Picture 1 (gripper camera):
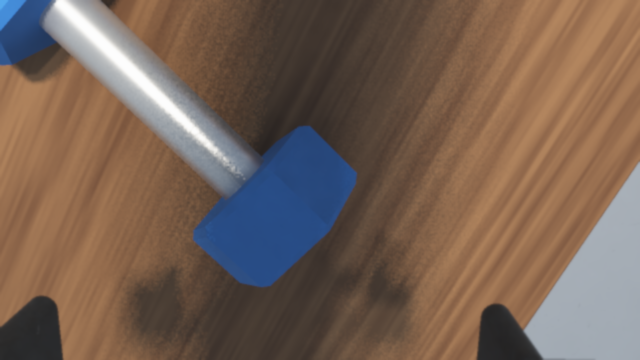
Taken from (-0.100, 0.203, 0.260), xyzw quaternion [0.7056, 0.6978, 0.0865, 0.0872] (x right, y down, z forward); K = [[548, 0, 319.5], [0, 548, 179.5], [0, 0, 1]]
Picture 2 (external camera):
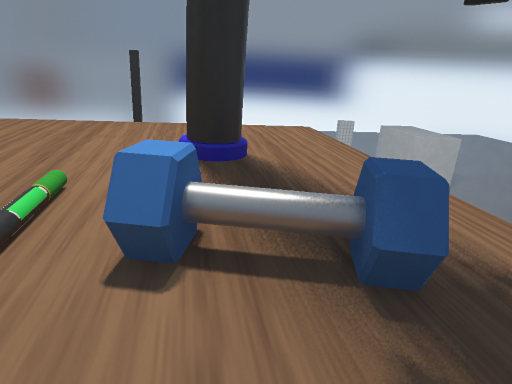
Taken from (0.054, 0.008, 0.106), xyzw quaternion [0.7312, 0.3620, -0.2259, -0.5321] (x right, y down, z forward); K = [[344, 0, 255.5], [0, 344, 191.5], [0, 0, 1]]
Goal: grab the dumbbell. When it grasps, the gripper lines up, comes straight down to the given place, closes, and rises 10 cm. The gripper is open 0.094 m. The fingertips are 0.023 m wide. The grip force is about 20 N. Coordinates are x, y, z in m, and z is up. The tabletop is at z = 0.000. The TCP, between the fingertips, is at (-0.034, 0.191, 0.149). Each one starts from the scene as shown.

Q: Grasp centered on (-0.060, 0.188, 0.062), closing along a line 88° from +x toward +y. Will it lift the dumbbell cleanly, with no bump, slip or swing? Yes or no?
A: No

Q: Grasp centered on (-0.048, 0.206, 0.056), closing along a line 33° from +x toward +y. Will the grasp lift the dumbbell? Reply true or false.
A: false

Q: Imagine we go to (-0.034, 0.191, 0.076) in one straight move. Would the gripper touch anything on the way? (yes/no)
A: no

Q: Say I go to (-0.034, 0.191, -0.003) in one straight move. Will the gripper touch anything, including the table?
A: Yes
